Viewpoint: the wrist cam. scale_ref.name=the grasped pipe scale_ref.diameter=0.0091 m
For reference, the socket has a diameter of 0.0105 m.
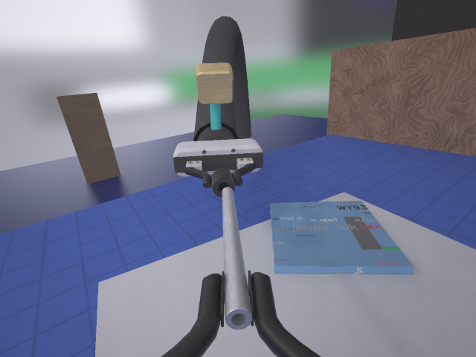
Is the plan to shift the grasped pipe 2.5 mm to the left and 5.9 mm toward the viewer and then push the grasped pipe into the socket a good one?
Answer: Not yet. That move goes the wrong way. Swing the grasped pipe's tail end 2.0 degrees to the right and 7.8 degrees away from the viewer, pivoting on its tip. Move the grasped pipe 2.5 mm to the left and 5.9 mm away from the viewer. Then slide it straight in.
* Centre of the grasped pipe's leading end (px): (227, 192)
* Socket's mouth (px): (223, 188)
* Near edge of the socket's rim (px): (222, 182)
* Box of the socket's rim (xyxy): [218, 182, 229, 193]
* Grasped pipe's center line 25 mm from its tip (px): (228, 204)
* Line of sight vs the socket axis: 26.2 degrees
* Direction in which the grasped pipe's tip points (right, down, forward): [-0.07, -0.28, 0.96]
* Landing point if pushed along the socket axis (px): (225, 181)
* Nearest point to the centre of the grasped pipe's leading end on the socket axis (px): (225, 199)
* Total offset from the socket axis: 6.4 mm
